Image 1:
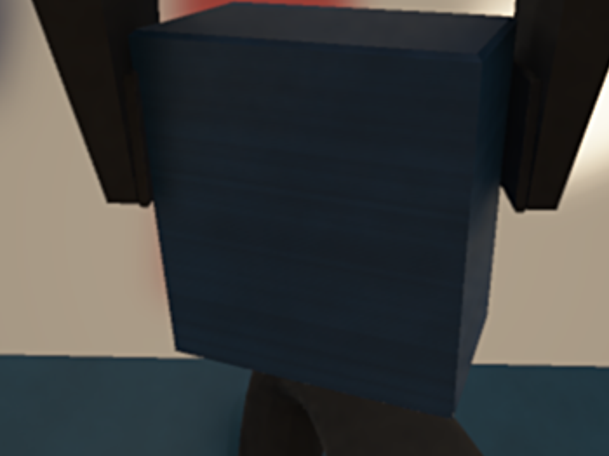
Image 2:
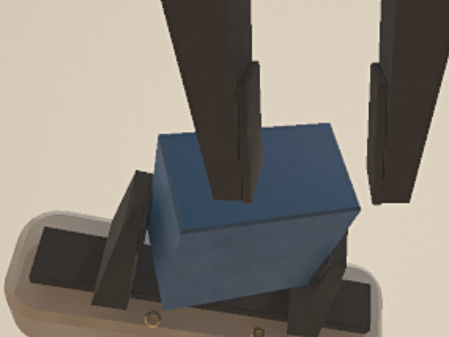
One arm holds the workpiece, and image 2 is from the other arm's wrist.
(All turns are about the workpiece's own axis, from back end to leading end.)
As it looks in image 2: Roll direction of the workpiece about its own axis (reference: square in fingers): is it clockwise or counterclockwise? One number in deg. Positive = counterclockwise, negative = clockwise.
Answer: 20.1

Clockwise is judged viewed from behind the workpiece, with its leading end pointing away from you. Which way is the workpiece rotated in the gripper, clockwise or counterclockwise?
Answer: clockwise
